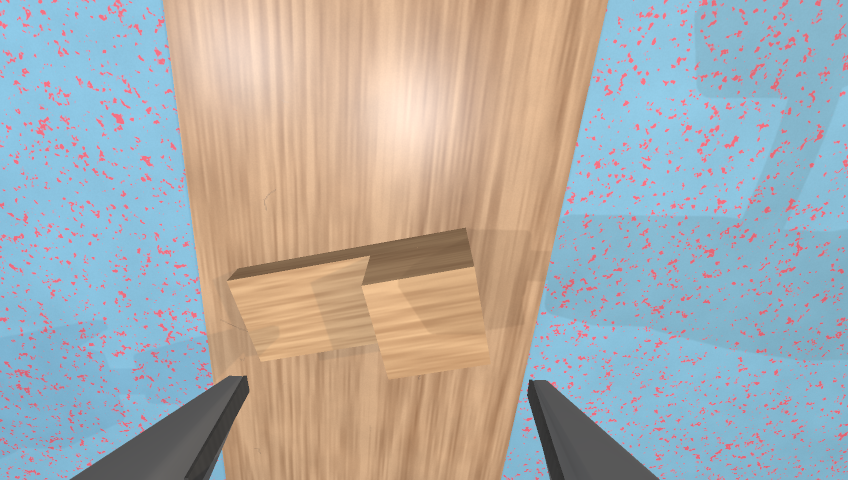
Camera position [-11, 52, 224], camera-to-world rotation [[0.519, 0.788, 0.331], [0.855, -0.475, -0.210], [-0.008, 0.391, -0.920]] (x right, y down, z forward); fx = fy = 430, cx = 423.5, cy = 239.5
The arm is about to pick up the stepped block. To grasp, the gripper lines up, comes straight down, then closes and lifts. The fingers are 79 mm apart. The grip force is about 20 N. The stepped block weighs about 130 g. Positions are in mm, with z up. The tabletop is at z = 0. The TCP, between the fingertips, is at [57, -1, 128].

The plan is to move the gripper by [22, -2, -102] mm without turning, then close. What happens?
It's held firmly, and lifts cleanly.

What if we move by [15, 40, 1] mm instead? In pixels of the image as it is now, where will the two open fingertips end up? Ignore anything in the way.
[396, 365] and [687, 369]

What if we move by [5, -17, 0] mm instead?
[216, 417] and [484, 421]
